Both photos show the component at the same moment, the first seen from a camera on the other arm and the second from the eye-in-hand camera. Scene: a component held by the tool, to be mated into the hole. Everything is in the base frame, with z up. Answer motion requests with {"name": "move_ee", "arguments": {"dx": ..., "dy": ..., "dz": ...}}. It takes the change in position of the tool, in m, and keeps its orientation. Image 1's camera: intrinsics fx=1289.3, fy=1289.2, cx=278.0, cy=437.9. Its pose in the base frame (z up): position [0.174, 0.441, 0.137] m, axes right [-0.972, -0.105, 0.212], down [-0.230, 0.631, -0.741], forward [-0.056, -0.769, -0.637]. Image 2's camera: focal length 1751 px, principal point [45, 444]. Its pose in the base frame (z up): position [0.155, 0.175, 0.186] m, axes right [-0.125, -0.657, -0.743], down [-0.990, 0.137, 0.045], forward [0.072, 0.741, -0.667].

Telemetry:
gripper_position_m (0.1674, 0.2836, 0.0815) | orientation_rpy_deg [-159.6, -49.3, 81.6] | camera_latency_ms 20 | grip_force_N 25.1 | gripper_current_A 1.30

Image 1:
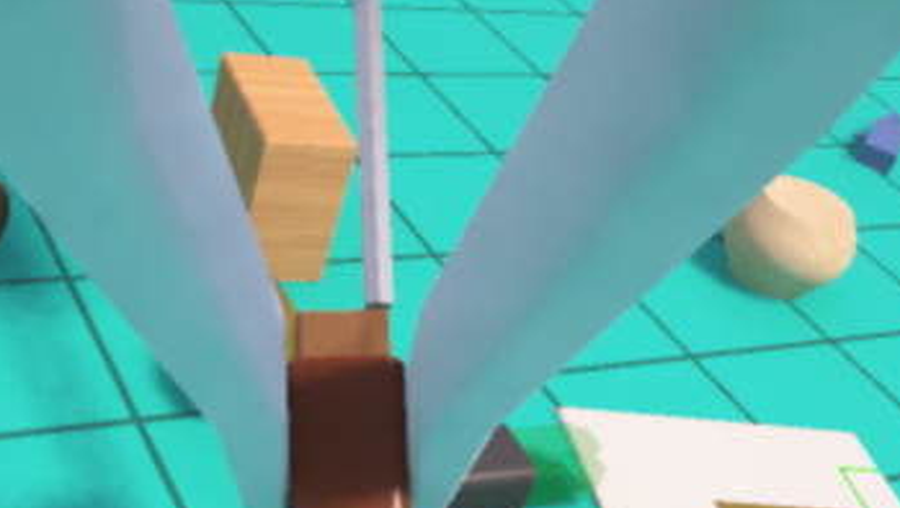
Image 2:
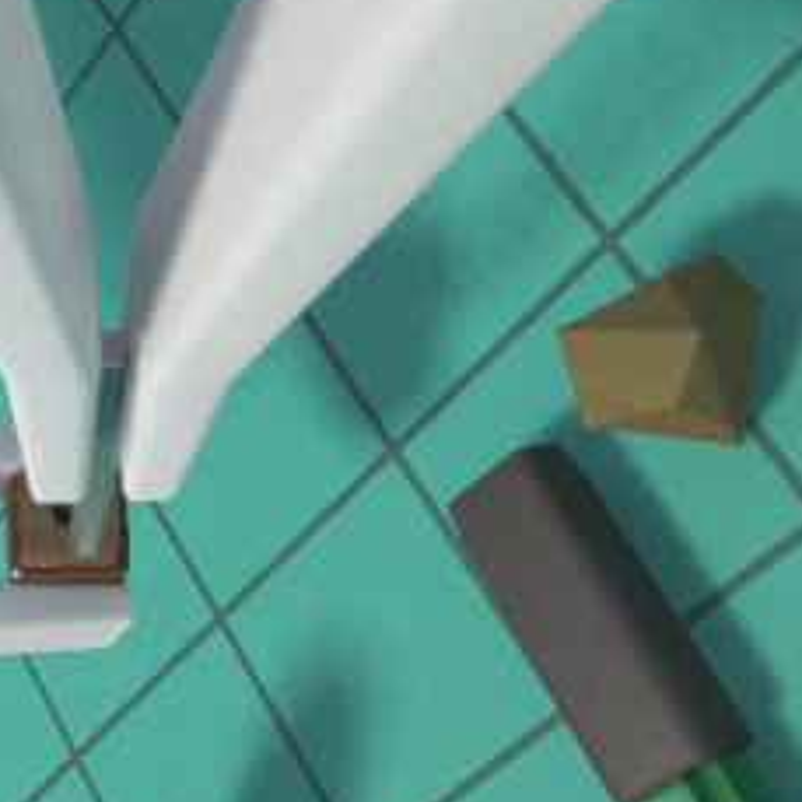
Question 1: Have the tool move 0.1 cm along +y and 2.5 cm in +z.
{"name": "move_ee", "arguments": {"dx": 0.0000, "dy": 0.0010, "dz": 0.0250}}
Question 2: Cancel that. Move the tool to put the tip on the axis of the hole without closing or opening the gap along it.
{"name": "move_ee", "arguments": {"dx": 0.0046, "dy": 0.0016, "dz": 0.0001}}
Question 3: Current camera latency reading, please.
20 ms
